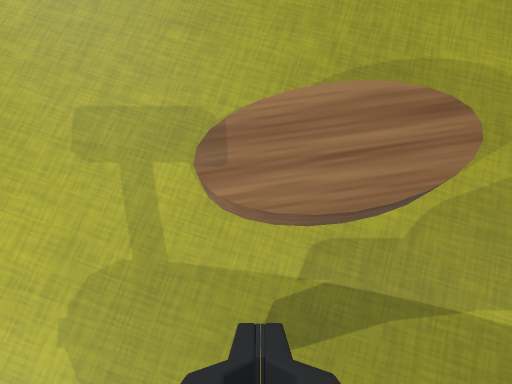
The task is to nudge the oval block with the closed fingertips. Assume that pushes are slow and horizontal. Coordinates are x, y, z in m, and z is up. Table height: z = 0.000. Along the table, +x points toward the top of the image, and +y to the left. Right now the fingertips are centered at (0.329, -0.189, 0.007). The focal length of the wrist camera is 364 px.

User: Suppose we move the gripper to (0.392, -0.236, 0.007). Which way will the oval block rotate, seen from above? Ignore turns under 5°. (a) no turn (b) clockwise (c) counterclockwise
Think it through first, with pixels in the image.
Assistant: The push goes from (260, 341) to (363, 193).
In the image, it goes mostly up.
The center of mass is at (334, 154). Projected to the push's height, it's at (332, 158).
The push's line passes right of the center of mass.
Pushing up, right of the center of mass, turns it counterclockwise.
Answer: c
